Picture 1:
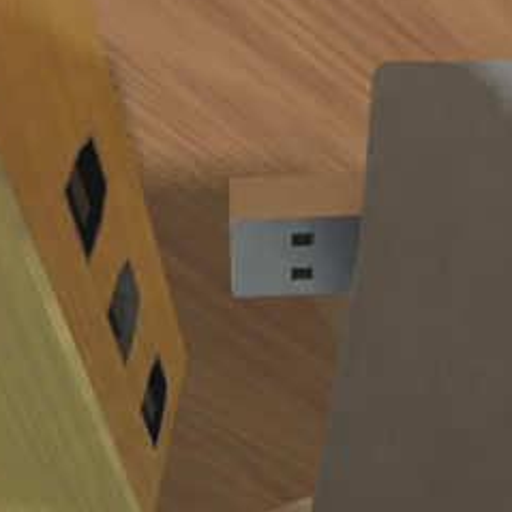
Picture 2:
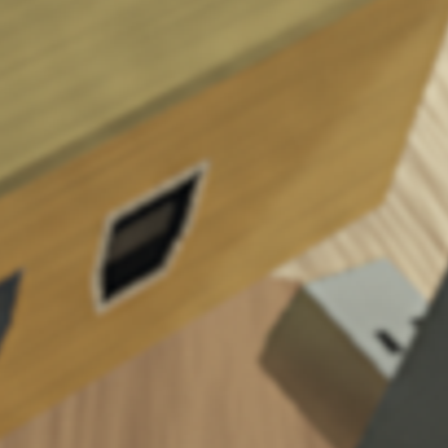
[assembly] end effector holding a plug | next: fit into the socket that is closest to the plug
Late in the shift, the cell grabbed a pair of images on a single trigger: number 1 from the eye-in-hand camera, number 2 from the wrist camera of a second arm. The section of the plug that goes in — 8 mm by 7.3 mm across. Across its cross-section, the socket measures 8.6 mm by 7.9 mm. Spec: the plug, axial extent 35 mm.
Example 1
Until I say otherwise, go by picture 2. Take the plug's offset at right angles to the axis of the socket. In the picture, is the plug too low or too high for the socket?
It's too high in the picture.
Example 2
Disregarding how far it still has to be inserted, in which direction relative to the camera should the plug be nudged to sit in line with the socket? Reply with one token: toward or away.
away
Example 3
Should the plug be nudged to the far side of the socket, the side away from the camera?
Yes
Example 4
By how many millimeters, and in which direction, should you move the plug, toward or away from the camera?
2.7 mm away from the camera
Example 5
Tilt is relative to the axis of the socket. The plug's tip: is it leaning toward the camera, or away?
toward
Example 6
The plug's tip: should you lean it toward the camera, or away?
away
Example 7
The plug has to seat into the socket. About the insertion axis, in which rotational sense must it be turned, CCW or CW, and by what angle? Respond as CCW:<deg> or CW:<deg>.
CCW:10.5
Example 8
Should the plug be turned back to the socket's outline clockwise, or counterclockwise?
counterclockwise
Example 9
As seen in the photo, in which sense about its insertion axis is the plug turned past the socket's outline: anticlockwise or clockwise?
clockwise
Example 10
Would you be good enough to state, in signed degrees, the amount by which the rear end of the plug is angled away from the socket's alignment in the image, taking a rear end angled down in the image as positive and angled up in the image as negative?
+10.9°
